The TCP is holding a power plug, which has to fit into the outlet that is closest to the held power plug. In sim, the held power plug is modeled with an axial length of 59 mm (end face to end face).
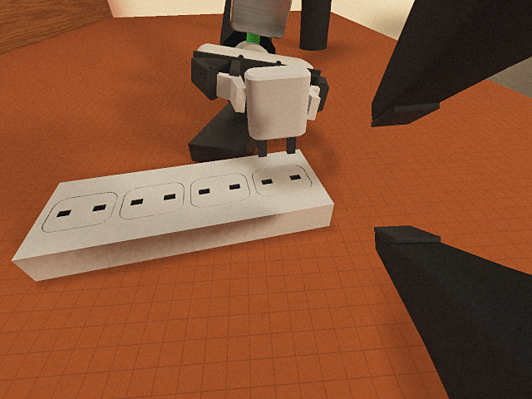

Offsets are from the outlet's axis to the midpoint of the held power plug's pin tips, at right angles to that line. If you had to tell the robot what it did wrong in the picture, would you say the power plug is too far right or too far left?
I'd say it's too far left.

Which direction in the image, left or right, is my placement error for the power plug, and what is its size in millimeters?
Left, 3.8 mm

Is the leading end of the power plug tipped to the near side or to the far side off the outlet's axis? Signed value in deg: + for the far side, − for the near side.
0.0

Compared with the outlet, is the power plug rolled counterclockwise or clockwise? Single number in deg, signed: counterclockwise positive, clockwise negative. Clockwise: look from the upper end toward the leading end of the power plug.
-3.1

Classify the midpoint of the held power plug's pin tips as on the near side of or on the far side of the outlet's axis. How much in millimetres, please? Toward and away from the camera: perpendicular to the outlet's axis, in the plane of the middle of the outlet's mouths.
far side, 14.6 mm

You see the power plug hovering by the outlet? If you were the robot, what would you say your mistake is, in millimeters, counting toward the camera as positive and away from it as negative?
-14.6 mm

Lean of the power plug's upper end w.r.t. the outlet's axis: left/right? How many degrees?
0.0°

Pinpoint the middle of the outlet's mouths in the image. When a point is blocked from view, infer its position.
(281, 179)

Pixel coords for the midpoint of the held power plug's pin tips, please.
(276, 154)

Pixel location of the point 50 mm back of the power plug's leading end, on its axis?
(277, 85)

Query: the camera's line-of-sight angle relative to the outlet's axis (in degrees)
52.9°

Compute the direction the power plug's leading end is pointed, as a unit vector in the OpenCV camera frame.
[0.02, 0.74, 0.67]

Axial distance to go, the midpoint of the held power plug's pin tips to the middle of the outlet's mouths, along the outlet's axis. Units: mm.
12.7 mm

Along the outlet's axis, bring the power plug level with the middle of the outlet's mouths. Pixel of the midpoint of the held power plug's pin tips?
(276, 168)

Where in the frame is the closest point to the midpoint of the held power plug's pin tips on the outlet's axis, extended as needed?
(281, 165)
